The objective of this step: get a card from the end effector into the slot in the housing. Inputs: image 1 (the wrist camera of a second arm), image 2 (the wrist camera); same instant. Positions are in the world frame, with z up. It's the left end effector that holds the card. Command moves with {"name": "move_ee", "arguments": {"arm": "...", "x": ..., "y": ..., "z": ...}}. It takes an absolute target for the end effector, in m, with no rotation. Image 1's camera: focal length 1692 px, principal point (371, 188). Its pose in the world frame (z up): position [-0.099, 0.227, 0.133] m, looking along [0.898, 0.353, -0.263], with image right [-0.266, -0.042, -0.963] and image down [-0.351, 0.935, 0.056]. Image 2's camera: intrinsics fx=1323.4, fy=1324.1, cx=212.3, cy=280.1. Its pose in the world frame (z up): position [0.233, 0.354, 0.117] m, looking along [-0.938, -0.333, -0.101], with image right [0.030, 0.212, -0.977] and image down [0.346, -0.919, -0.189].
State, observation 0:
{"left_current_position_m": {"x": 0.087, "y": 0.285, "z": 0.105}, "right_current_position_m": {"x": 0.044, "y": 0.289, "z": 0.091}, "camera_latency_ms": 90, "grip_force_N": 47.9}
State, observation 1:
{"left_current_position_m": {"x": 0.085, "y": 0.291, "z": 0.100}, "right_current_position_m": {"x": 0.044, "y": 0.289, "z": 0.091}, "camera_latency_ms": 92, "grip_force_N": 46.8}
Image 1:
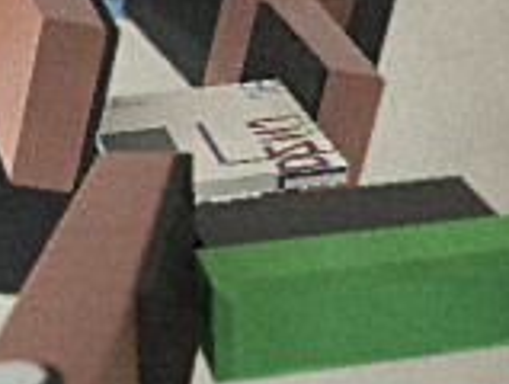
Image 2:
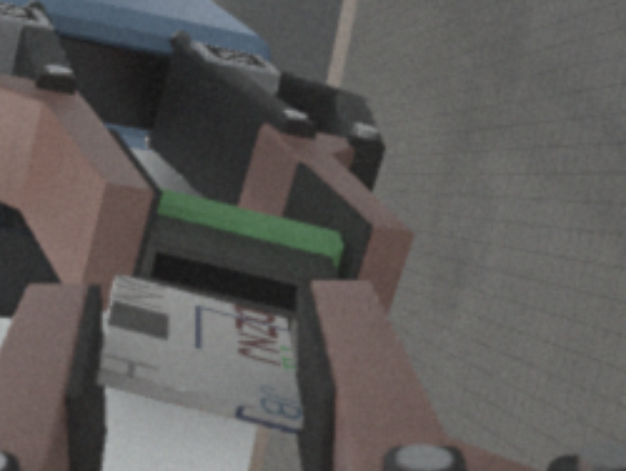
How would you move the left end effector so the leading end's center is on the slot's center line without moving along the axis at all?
{"name": "move_ee", "arguments": {"arm": "left", "x": 0.085, "y": 0.290, "z": 0.094}}

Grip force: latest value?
46.8 N

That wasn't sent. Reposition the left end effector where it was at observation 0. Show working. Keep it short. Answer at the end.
Now at {"x": 0.085, "y": 0.291, "z": 0.100}
Move by {"x": 0.002, "y": -0.006, "z": 0.005}
x: 0.085 + 0.002 = 0.087
y: 0.291 - 0.006 = 0.285
z: 0.100 + 0.005 = 0.105
So: {"name": "move_ee", "arguments": {"arm": "left", "x": 0.087, "y": 0.285, "z": 0.105}}
